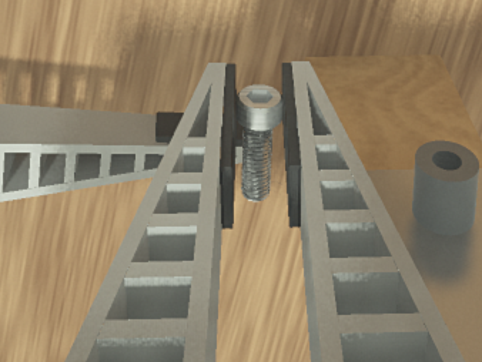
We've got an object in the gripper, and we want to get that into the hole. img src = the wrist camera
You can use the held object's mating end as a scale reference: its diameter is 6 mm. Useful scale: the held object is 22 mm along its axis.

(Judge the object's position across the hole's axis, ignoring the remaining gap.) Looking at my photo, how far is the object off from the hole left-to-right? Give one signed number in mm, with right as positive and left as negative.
-39.5 mm

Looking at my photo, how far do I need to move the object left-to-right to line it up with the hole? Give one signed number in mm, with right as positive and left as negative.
+39.5 mm

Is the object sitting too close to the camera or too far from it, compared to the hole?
Too close

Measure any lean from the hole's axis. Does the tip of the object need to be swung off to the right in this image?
Yes.

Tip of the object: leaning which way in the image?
Left
